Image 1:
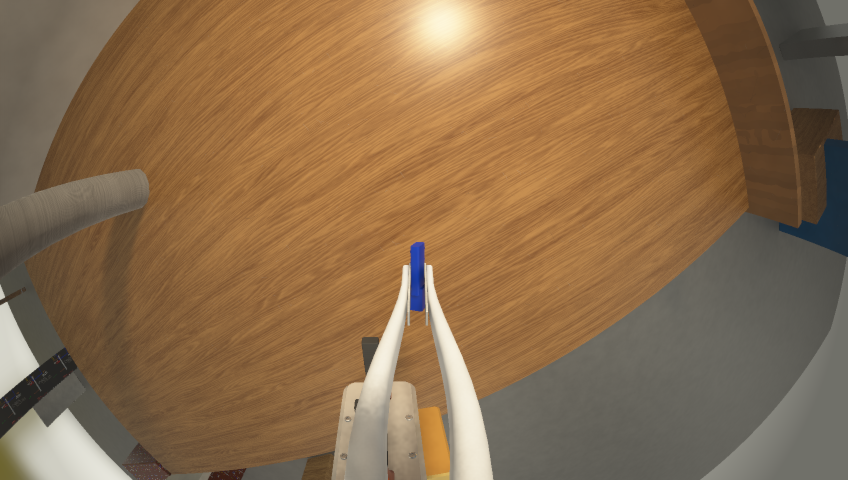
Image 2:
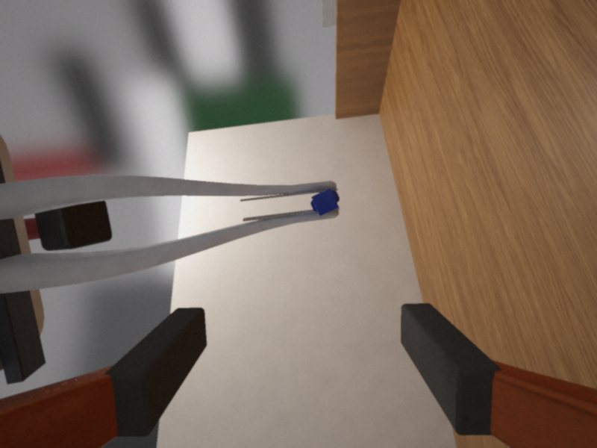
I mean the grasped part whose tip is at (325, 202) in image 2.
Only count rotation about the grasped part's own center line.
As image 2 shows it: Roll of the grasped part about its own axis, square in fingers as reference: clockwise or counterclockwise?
Counterclockwise

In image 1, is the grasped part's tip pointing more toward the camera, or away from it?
Away

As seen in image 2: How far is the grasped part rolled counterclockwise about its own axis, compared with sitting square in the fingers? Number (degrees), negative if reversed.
19

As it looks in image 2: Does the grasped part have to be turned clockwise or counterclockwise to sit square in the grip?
Clockwise

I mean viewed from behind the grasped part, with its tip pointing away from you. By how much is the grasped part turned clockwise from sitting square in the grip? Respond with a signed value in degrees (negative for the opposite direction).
19
